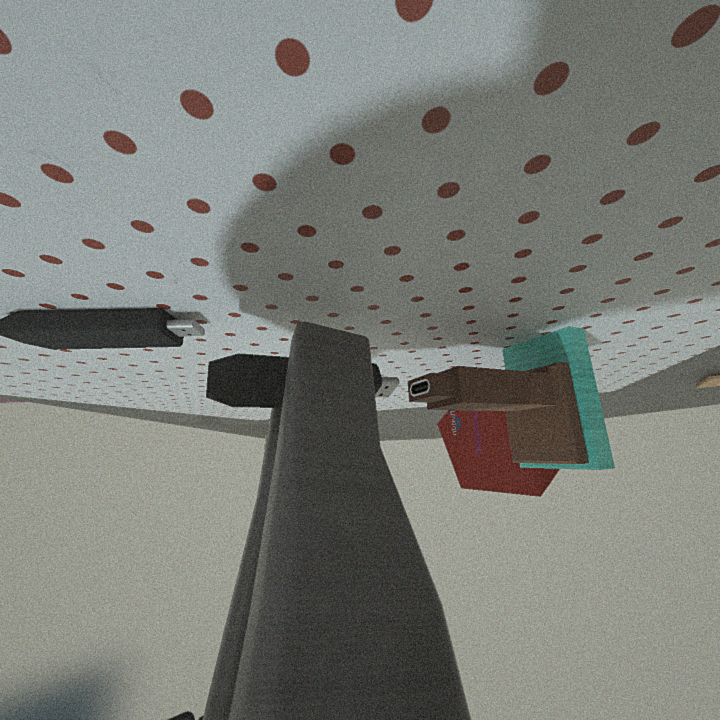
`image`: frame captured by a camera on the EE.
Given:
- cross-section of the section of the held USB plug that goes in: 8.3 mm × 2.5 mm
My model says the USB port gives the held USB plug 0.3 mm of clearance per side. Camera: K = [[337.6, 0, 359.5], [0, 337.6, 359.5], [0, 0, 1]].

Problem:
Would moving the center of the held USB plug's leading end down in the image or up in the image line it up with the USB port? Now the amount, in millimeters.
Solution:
Up, 0.3 mm
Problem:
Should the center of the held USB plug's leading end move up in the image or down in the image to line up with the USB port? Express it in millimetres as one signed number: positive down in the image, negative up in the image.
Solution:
-0.3
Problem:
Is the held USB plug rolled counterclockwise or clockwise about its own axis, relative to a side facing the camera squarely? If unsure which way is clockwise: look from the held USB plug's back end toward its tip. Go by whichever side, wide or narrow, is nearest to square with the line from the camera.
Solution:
Counterclockwise
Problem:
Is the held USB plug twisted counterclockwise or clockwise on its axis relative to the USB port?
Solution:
Counterclockwise
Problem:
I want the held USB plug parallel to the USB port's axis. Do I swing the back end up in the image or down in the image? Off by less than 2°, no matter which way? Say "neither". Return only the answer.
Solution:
neither
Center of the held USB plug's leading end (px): x=393, y=387
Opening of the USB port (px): x=419, y=387
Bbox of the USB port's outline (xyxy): [411, 380, 428, 394]
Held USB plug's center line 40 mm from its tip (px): x=244, y=381
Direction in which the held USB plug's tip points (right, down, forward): [0.91, 0.07, 0.41]
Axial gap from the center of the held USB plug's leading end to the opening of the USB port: 8.5 mm
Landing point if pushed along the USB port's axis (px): x=418, y=388
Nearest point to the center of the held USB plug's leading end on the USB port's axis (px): x=394, y=386
